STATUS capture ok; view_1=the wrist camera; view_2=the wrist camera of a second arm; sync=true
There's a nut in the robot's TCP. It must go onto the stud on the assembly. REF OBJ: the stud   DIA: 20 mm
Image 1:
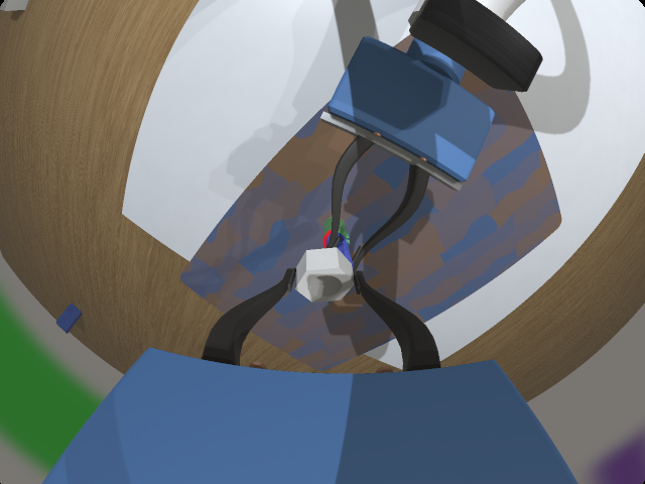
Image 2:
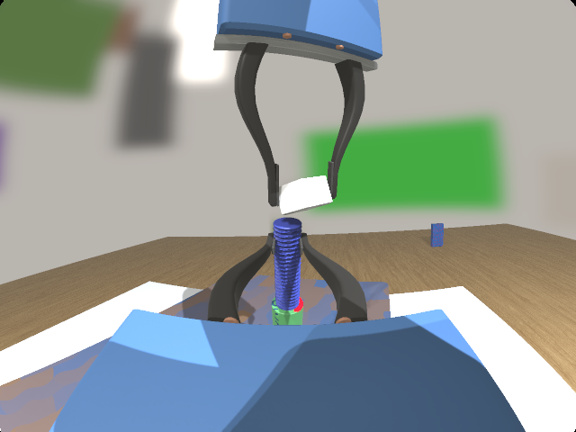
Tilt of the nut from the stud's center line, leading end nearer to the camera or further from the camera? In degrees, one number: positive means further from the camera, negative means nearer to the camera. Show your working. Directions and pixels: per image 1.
If it were straight, the nut would be seen about 21° from end-on
It's seen about 47° from end-on
Its tail end leans 47 - 21 = 26° further from the camera, so its leading end points nearer to the camera
Final answer: -26

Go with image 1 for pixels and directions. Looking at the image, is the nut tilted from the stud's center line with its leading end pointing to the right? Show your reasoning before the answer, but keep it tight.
Leading end at (323, 266)
10 mm back along its center line: (324, 277)
If it were straight, that would be at (323, 271)
The difference has a component of 0.7 px to the right
At about 1.61 px/mm, that's 0.7 / 1.61 = 0.4 mm
Its tail end leans asin(0.4 / 10) = 2° that way, so its leading end points to the left
Final answer: No

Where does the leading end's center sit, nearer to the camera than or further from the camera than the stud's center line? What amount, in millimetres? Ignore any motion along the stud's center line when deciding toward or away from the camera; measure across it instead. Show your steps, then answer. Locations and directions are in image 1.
Image 1: leading end at (323, 266), stud at (339, 269)
Image 2: leading end at (307, 209), stud at (287, 222)
Let g be the gap along the axis, d the offset away from image 1's camera, and s the offset to the right in image 1
s ≈ -10.9 mm
In image 1 it looks -3.4 mm out along the axis: 0.37 g + 0.92 d + 0.08 s = -3.4
In image 2 it looks 8.5 mm out along the axis: 0.92 g + 0.34 d - 0.18 s = 8.5
Solving: g = 9.5 mm, d = -6.6 mm
Final answer: 6.6 mm nearer

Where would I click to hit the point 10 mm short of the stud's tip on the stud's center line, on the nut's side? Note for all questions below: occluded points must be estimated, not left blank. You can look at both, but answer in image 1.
(340, 275)

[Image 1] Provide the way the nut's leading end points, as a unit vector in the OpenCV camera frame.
[-0.05, -0.67, 0.74]

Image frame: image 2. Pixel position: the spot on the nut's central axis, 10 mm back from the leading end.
(303, 194)

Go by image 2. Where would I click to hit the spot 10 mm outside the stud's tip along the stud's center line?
(287, 208)

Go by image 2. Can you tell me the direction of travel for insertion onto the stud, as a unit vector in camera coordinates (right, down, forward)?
[0.00, 0.93, 0.37]

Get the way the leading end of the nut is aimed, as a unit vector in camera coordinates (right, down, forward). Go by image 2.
[0.25, 0.97, -0.02]

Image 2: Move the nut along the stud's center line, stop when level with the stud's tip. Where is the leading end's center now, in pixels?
(306, 222)

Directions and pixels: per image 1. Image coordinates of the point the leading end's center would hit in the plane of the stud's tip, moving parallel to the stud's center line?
(323, 261)

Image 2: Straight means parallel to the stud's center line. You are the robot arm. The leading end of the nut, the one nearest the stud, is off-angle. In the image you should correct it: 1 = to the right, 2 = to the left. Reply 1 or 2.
2

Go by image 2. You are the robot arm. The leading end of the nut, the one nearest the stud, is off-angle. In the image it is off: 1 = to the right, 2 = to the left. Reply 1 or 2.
1

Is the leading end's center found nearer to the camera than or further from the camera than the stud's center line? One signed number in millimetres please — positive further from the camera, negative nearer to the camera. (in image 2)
-0.3

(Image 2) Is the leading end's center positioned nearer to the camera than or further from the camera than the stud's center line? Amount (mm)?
0.3 mm nearer

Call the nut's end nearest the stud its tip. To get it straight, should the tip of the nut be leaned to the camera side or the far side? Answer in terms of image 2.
Lean it 22° to the far side.
